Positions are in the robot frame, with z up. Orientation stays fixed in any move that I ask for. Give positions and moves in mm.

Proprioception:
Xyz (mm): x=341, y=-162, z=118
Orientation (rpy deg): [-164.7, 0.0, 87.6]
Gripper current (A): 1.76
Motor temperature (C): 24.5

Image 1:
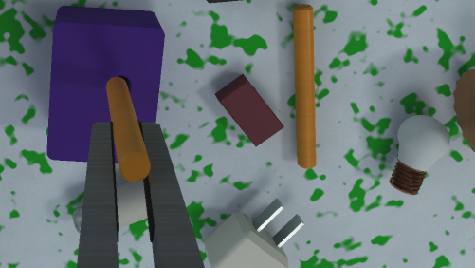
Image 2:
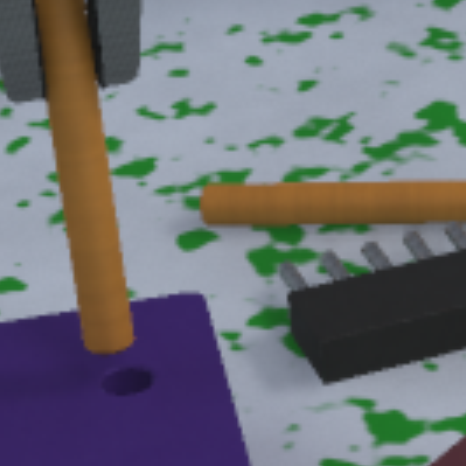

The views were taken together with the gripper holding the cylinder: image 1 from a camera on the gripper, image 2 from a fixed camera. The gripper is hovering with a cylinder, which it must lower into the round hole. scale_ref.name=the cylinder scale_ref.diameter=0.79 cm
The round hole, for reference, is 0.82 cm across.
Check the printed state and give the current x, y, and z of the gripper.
x=341, y=-162, z=118
